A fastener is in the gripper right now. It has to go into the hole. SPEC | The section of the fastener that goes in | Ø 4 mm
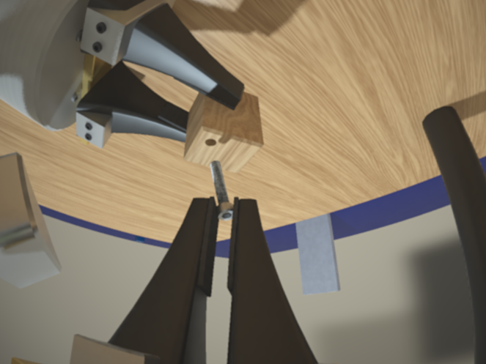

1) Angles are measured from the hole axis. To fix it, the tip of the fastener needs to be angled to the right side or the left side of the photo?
It needs to be angled to the right side.
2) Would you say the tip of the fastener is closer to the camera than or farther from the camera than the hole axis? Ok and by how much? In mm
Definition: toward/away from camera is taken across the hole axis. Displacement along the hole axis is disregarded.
2.9 mm farther
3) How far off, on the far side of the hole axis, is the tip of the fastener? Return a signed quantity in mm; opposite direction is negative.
2.9
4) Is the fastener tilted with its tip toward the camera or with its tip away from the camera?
It's tilted 12° with its tip away from the camera.
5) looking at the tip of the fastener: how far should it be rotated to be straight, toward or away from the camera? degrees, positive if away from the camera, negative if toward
-12°
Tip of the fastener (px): (215, 163)
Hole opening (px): (210, 142)
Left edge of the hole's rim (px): (204, 142)
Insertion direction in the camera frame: [-0.14, -0.80, 0.58]
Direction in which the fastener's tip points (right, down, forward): [-0.32, -0.66, 0.69]
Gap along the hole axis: 8.1 mm
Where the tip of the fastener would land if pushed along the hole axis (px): (215, 147)
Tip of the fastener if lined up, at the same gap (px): (210, 159)
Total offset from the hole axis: 3.5 mm
